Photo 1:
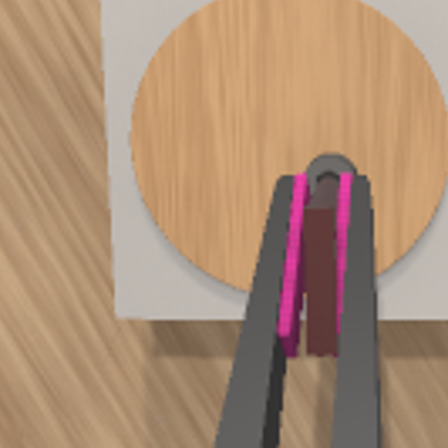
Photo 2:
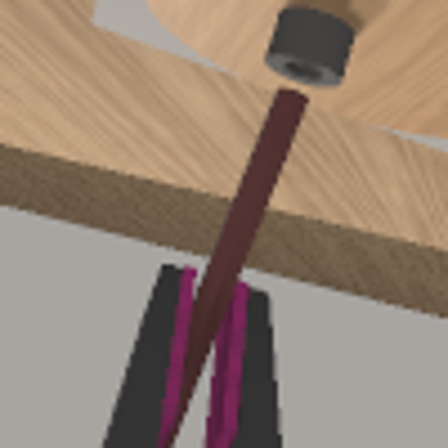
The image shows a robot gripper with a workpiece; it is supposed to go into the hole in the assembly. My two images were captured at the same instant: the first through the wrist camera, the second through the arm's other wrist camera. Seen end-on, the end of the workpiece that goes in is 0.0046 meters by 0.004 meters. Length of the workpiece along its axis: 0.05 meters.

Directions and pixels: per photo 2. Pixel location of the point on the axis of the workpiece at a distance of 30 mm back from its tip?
(203, 321)

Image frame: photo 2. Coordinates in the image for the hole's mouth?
(302, 71)

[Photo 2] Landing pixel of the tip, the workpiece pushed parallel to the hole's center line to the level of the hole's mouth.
(300, 70)

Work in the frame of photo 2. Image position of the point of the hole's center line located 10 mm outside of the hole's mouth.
(279, 146)

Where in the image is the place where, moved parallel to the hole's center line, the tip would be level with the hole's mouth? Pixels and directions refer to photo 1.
(330, 185)

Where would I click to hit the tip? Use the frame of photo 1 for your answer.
(329, 188)

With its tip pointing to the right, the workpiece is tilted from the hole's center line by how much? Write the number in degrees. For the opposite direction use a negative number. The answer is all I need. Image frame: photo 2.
4

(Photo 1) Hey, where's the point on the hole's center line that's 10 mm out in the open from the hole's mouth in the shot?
(323, 196)

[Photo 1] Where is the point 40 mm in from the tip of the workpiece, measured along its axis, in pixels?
(321, 217)

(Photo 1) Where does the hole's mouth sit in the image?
(328, 185)

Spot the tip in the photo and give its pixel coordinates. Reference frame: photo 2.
(293, 92)

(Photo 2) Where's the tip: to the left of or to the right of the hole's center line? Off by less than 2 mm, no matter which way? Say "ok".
ok

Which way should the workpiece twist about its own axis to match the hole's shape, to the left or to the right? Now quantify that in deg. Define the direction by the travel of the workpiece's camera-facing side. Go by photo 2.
Can't tell exactly from this view: probably between 15 degrees left and 17 degrees right. I'd look again from closer, or from another side.

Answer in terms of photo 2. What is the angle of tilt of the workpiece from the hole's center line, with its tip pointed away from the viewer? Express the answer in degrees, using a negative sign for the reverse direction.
-5

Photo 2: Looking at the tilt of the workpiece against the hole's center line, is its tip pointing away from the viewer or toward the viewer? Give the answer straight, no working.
Toward
